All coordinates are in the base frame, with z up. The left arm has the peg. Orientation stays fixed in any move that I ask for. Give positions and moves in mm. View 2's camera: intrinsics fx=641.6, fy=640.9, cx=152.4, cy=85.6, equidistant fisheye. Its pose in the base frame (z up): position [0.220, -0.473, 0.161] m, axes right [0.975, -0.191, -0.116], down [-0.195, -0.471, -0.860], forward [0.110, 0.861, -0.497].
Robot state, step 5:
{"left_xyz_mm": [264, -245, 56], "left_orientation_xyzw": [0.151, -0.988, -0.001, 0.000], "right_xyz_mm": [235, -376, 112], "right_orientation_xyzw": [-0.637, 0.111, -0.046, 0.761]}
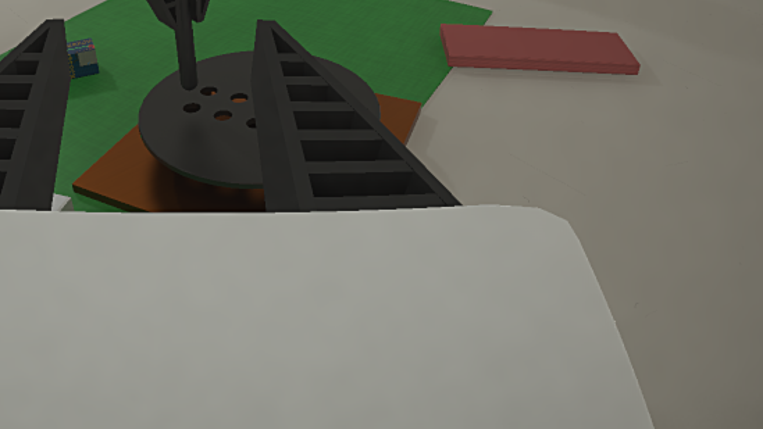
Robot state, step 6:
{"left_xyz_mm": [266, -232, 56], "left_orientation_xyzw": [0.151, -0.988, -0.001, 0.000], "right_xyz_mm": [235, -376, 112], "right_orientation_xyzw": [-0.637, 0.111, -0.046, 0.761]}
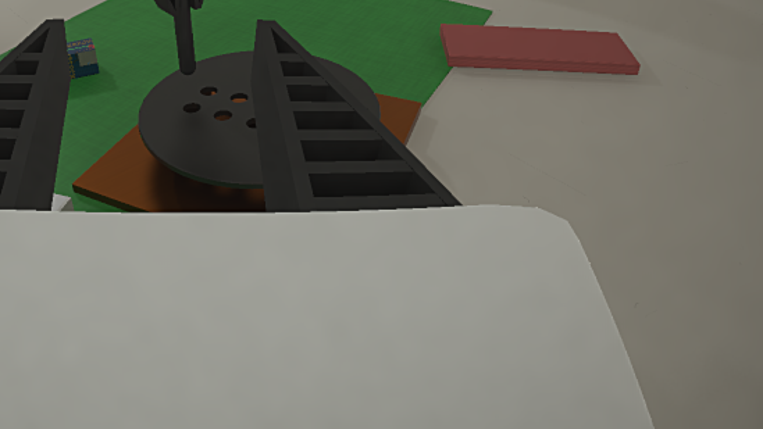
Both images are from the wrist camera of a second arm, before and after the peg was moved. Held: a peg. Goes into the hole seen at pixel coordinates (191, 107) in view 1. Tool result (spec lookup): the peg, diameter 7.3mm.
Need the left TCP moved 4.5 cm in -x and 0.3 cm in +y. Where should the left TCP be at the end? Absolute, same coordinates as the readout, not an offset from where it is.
[221, -229, 56]
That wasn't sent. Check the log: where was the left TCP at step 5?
[264, -245, 56]
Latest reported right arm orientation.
[-0.637, 0.111, -0.046, 0.761]
